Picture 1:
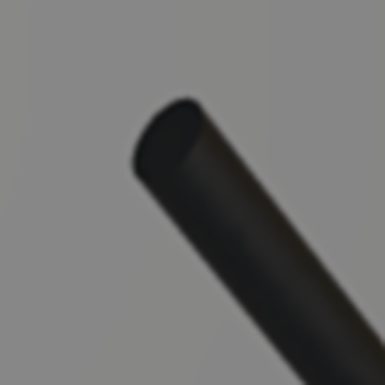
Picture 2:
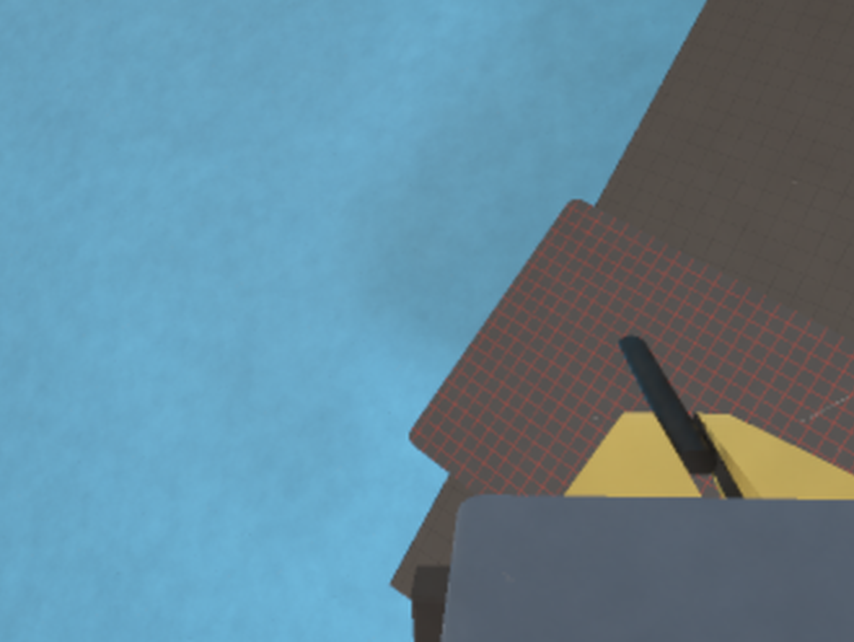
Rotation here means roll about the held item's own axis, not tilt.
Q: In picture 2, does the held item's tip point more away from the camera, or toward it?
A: away
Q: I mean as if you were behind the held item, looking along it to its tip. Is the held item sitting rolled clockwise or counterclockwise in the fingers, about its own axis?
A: clockwise
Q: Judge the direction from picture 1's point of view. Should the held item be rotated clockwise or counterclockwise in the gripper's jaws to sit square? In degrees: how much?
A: clockwise, 18°
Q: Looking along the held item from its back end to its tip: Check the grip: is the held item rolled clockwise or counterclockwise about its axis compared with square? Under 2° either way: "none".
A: clockwise
